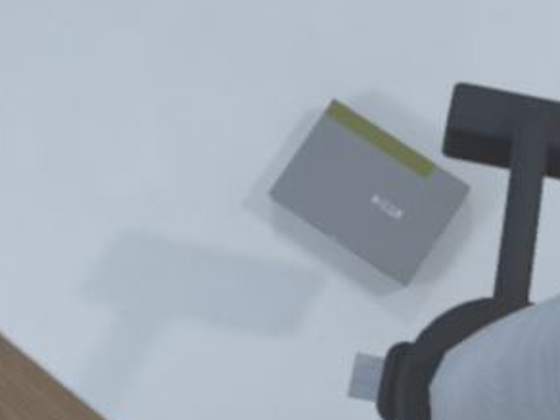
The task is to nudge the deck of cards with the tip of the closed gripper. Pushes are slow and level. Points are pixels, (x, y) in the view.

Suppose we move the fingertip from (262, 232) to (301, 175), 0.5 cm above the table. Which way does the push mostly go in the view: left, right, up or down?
up

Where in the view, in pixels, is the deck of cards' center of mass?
(369, 192)

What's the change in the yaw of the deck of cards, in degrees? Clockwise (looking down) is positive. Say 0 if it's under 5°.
24
